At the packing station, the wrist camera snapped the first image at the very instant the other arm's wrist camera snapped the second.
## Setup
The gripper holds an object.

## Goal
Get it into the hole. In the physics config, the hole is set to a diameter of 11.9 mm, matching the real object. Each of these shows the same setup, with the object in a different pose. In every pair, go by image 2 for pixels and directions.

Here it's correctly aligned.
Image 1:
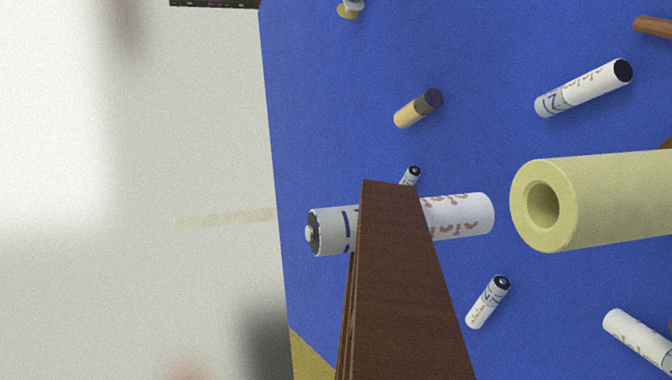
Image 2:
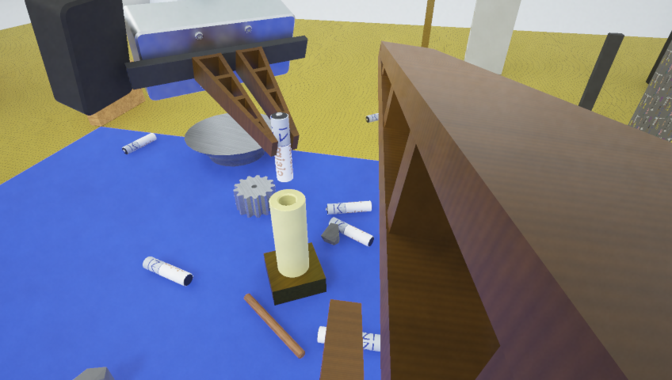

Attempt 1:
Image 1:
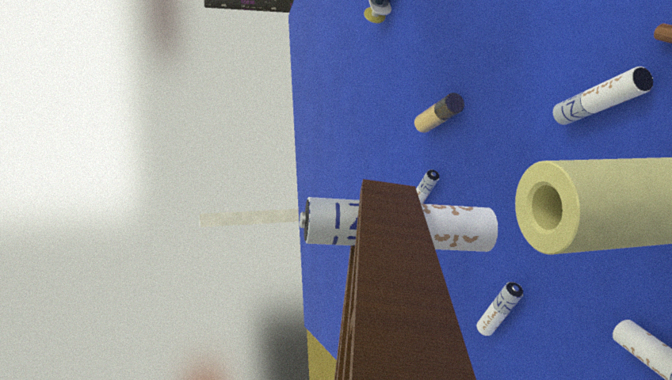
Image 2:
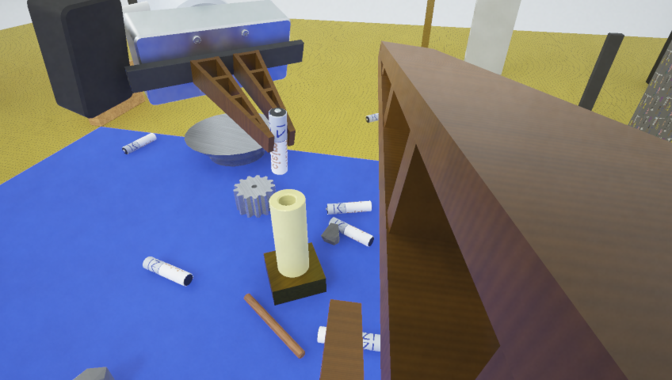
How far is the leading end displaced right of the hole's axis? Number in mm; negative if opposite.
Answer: -3.1
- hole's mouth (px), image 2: (287, 199)
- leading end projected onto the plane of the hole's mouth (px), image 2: (282, 194)
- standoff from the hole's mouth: 20.2 mm

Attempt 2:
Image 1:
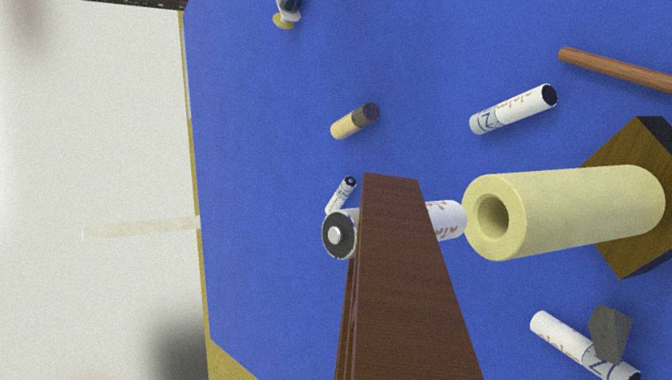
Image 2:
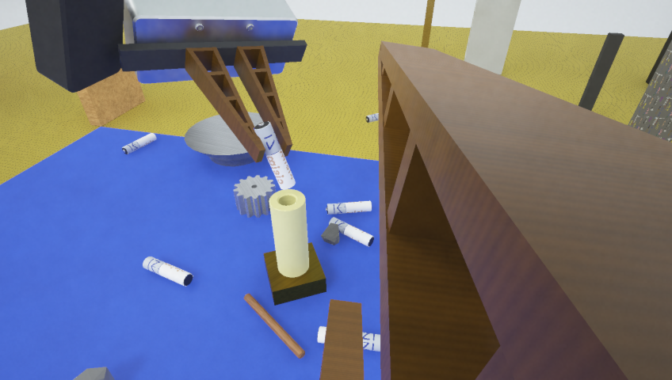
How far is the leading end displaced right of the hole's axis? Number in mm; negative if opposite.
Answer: 1.4
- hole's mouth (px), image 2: (287, 199)
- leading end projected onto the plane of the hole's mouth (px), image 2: (289, 200)
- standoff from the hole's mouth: 12.6 mm

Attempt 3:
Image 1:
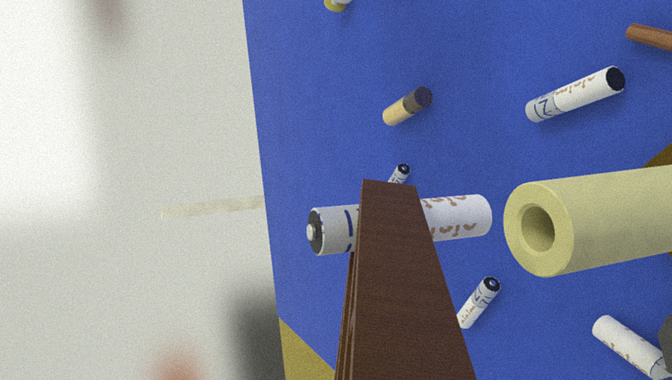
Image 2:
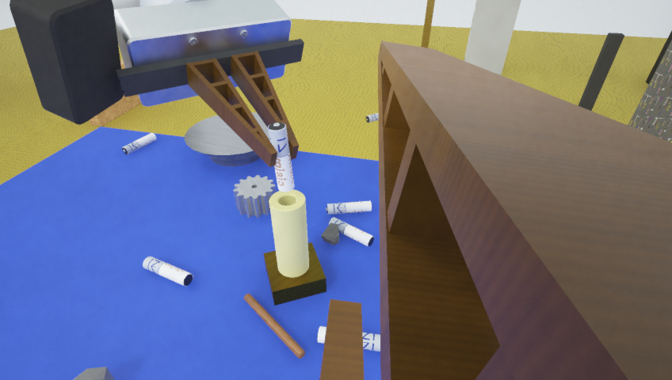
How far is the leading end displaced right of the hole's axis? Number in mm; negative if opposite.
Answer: 0.1
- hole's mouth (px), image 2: (287, 199)
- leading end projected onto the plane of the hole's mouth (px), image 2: (287, 204)
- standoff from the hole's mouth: 14.3 mm

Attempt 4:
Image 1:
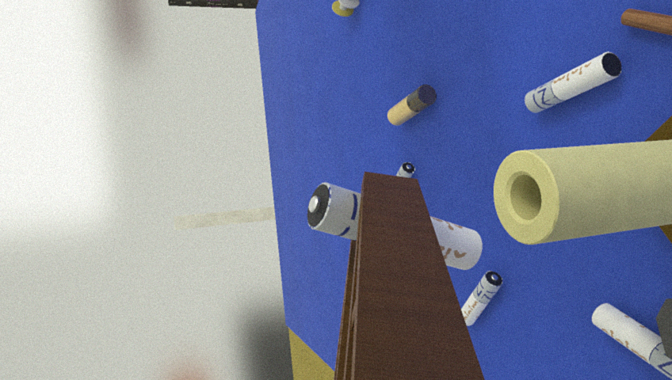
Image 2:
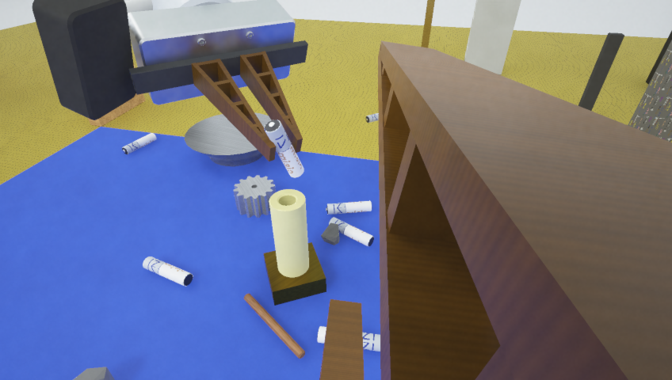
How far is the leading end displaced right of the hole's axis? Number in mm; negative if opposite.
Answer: 8.0
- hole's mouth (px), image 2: (287, 199)
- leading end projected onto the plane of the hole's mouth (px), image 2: (298, 190)
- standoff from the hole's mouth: 15.5 mm

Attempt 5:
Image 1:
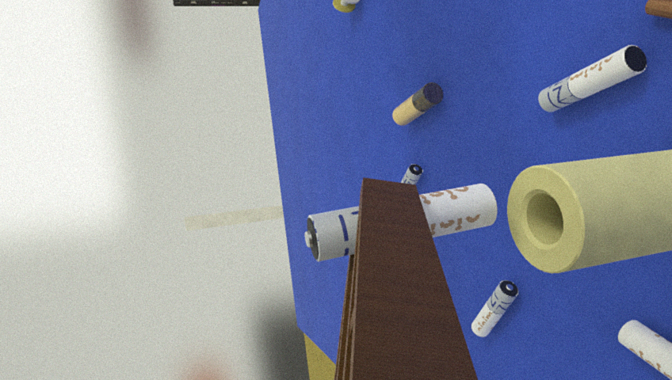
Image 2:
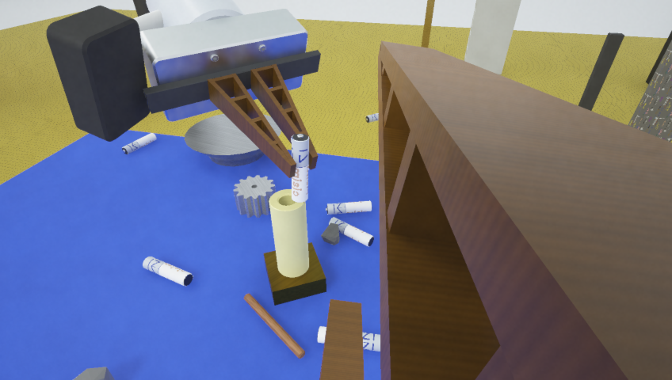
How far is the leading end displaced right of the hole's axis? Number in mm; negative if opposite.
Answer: 8.3
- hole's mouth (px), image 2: (287, 199)
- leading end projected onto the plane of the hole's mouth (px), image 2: (300, 205)
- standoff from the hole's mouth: 6.4 mm
